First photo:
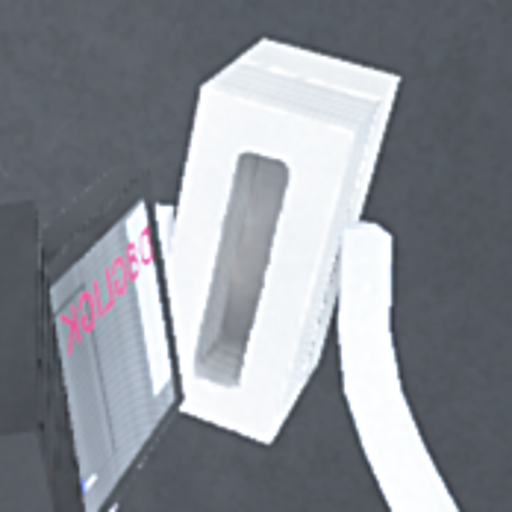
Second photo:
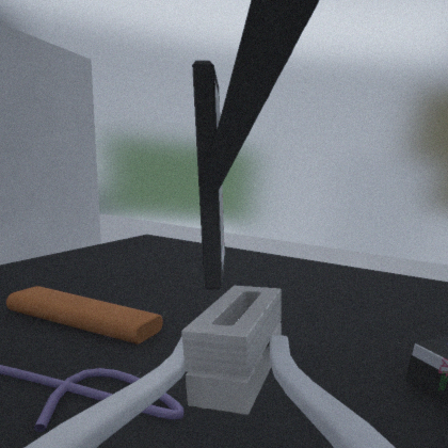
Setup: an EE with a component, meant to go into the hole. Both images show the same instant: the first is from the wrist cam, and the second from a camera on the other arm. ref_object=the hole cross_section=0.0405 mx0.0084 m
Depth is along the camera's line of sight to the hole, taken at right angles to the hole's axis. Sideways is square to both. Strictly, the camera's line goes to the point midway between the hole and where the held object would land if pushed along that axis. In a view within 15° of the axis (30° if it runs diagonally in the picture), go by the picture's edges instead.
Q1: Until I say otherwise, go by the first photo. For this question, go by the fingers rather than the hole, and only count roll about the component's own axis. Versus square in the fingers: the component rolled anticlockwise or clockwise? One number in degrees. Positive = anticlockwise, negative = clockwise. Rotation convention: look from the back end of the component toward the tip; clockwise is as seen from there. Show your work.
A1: Across its tip, its midline runs from [138, 285] to [165, 286]
Square in the fingers, that would run from [138, 285] to [165, 286]
So it's rolled about 0°
=> 0
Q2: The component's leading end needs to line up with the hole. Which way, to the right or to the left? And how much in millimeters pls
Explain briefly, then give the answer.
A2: Tip at [152, 286], hole at [237, 276]
Gap along the axis ≈ 12.1 mm
Pushed straight in, it lands at [181, 254]
Its miss has a component of 56.4 px to the left
Scale that way ≈ 6.47 px/mm
Offset = 56.4 / 6.47 = 8.7 mm
=> Right, 8.7 mm
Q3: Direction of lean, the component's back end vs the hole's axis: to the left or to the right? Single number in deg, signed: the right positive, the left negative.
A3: 2
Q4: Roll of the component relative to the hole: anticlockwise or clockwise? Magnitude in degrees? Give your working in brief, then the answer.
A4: Across its tip, its midline runs from [138, 285] to [165, 286]
Matched to the hole, that would run from [138, 281] to [165, 290]
So it's rolled about 18° anticlockwise
=> Anticlockwise, 18°
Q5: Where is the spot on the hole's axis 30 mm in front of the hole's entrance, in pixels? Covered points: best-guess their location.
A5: [164, 366]
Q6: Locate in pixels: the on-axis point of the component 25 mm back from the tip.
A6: [81, 369]
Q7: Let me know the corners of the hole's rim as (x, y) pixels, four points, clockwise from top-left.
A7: [238, 148], [292, 165], [236, 393], [188, 375]
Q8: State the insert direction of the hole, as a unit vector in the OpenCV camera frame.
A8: [0.41, -0.42, 0.81]
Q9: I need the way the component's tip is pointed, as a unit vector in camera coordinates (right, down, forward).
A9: [0.39, -0.45, 0.80]
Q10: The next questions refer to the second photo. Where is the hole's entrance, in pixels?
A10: [238, 305]
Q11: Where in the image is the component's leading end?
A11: [215, 275]
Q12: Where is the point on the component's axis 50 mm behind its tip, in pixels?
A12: [210, 138]
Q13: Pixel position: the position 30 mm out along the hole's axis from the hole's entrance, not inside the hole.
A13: [236, 230]
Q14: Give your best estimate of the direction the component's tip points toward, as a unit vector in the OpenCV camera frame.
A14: [-0.01, 0.94, 0.35]
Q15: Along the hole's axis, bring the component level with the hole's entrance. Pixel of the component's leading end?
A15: [217, 303]
